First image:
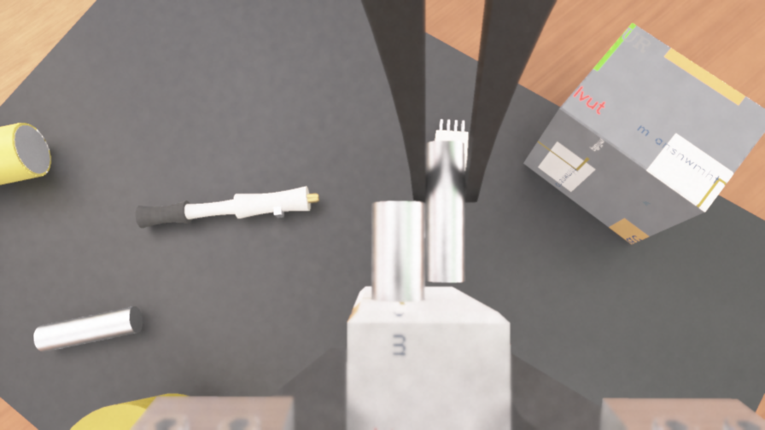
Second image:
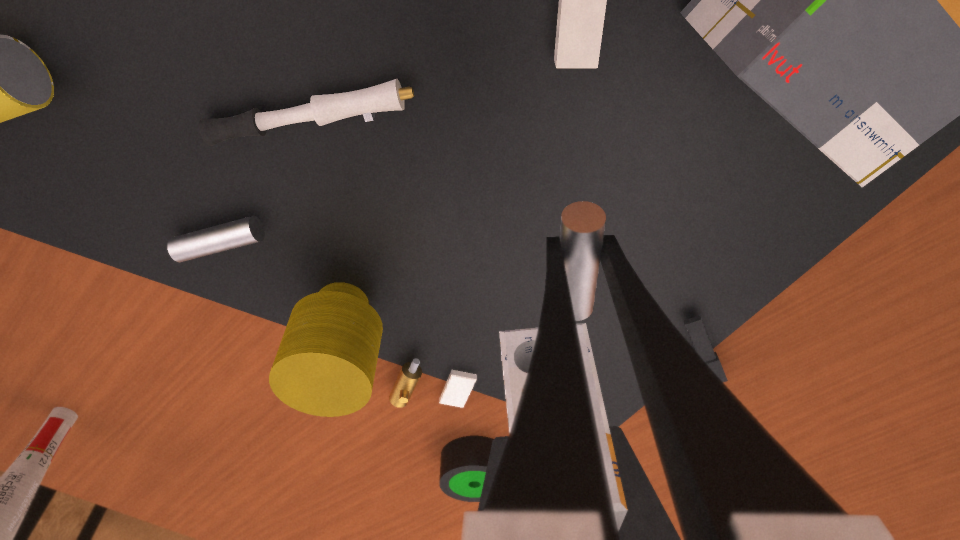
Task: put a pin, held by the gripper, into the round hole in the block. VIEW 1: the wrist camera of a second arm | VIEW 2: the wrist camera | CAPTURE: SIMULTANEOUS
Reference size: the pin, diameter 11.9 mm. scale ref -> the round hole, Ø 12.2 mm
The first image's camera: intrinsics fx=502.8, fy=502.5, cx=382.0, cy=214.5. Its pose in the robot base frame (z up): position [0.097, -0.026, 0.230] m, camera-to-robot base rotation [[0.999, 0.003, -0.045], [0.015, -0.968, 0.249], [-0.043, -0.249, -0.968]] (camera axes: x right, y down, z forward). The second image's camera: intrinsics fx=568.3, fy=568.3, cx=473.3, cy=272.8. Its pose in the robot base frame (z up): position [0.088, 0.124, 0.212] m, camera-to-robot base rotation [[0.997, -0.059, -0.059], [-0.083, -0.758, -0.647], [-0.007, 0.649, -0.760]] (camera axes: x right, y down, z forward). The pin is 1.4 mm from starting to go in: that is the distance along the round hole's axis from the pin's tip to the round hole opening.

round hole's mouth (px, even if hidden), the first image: [394, 289]
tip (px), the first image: [445, 280]
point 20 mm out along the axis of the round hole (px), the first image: [395, 216]
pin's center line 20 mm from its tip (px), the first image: [445, 215]
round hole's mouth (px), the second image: [533, 356]
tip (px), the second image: [574, 305]
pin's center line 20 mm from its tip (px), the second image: [578, 267]
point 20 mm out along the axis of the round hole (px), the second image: [533, 321]
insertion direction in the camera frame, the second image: [0.08, 0.62, 0.78]
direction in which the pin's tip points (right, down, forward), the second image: [0.08, 0.62, 0.78]
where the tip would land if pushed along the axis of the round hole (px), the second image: [574, 308]
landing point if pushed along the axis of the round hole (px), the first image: [445, 285]

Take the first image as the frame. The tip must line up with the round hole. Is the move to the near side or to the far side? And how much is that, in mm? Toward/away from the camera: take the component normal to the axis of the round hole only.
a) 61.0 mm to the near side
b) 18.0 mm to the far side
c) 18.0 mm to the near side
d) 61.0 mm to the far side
c

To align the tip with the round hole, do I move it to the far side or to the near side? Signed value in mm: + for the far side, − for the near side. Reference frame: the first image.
-18.0

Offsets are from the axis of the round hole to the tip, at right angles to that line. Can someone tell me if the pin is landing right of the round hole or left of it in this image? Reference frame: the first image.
It's landing right of it.
